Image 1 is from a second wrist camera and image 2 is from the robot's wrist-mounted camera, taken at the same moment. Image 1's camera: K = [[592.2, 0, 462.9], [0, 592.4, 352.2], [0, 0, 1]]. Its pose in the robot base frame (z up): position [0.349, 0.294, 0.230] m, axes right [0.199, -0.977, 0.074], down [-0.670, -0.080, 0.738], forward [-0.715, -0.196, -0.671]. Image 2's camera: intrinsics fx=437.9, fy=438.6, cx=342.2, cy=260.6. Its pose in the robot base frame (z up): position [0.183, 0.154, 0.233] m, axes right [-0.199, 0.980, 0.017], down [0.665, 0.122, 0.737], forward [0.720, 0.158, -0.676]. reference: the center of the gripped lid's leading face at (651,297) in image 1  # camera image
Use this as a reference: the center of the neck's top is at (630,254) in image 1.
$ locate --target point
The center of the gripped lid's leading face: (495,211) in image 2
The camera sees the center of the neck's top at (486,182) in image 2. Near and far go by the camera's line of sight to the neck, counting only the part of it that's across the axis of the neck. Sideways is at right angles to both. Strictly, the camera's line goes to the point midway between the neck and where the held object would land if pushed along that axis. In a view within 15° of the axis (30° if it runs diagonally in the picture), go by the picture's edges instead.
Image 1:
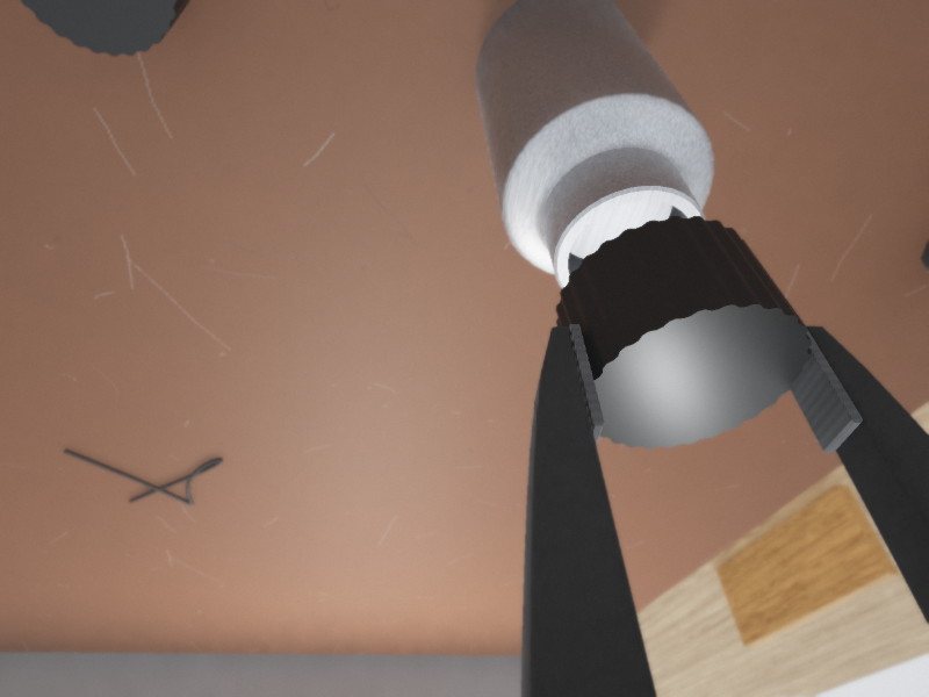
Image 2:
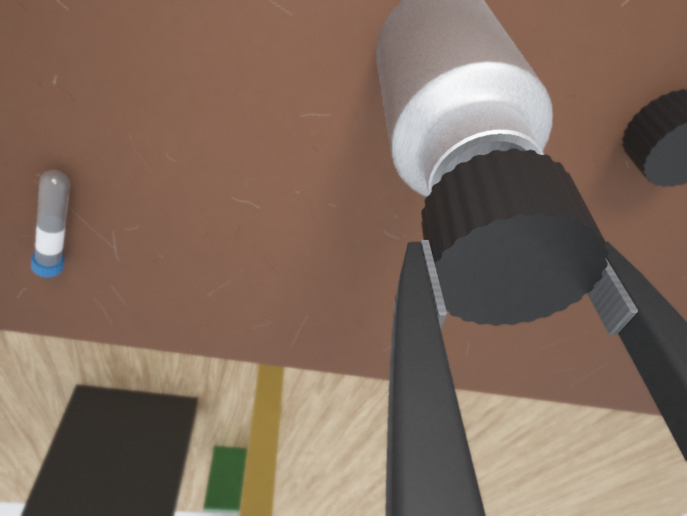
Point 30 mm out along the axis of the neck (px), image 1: (665,338)
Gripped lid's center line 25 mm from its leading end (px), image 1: (690,376)
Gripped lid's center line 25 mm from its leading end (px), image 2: (512,270)
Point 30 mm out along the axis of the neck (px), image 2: (509,243)
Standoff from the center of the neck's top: 16.0 mm
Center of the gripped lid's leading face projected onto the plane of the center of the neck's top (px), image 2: (483,181)
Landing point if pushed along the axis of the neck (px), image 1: (633,256)
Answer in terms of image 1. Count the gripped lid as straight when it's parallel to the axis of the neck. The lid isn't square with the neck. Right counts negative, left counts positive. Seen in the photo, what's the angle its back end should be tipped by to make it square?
2°
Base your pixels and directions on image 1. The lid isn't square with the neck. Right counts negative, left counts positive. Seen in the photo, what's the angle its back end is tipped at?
-2°
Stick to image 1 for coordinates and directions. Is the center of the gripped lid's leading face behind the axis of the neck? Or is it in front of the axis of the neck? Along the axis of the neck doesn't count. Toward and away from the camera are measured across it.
Behind
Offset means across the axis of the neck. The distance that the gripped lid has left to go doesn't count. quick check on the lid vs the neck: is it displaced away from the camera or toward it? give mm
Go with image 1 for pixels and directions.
away from the camera, 0.9 mm
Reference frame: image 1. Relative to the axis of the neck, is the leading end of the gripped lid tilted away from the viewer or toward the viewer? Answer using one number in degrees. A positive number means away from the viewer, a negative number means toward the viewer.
-2
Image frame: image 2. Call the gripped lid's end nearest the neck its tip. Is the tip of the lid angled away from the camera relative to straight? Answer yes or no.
yes
